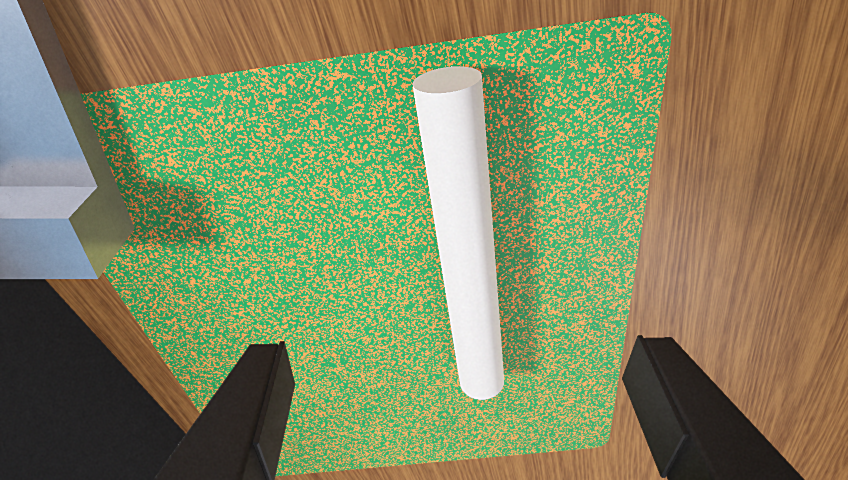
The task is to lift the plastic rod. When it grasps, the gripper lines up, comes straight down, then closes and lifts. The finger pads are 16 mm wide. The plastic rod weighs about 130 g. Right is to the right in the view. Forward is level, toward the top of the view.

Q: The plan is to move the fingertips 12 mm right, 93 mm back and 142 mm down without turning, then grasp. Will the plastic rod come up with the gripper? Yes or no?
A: Yes

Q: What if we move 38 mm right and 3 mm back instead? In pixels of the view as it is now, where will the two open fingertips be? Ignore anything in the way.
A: (449, 367) and (780, 361)

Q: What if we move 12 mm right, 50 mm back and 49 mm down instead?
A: (366, 343) and (583, 339)
